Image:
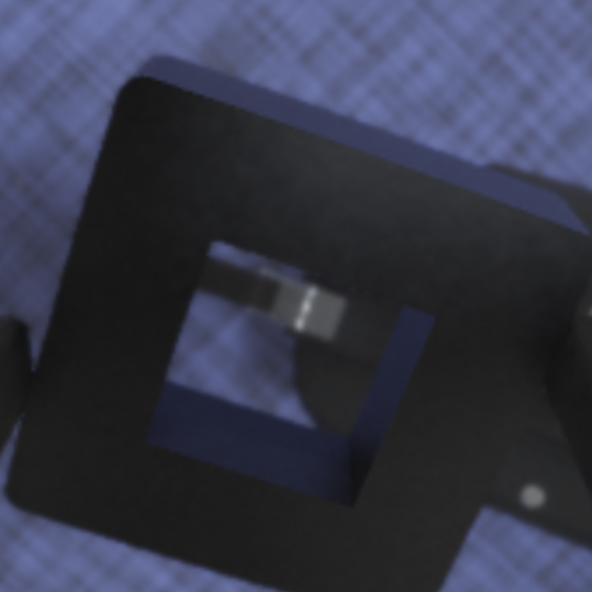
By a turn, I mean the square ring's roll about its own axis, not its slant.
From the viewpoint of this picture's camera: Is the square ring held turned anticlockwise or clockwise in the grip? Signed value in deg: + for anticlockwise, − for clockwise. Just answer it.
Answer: -20
